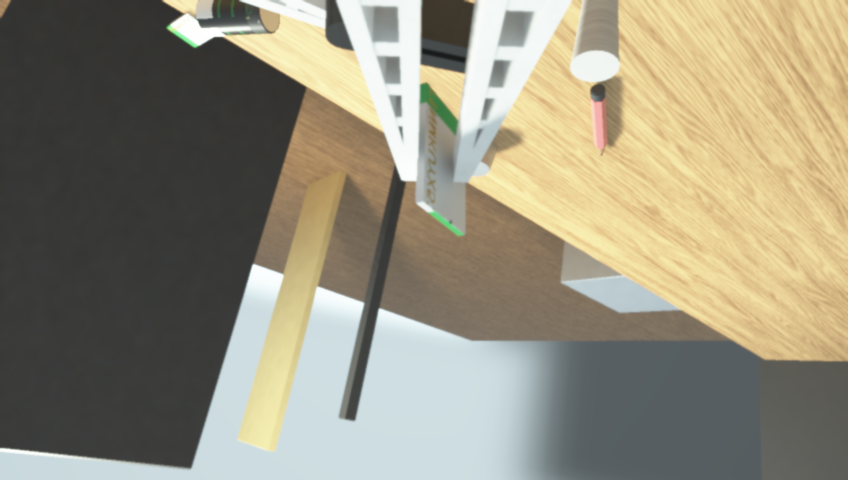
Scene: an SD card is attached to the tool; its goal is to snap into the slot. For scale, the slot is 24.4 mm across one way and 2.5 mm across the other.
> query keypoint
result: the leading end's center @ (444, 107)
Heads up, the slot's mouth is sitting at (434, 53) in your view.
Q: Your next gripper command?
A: Tilt the SD card's back end 4 degrees right, pivoting on its leading end. Twist it 41 degrees counterclockwise, as seen from its back end. Move the SD card 1.7 mm left and 0.8 mm to the near side. Then guide it straight in.
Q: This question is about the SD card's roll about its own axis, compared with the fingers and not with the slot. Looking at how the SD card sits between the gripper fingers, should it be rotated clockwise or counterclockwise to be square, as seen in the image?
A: Clockwise
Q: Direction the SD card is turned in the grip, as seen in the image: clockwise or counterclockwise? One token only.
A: counterclockwise
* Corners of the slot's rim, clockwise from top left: (393, 41), (476, 59), (472, 64), (390, 47)
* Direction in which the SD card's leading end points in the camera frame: [0.03, -0.94, 0.33]
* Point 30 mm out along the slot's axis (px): (440, 152)
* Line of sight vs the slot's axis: 53 degrees
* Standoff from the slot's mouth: 16.4 mm
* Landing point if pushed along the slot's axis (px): (440, 54)
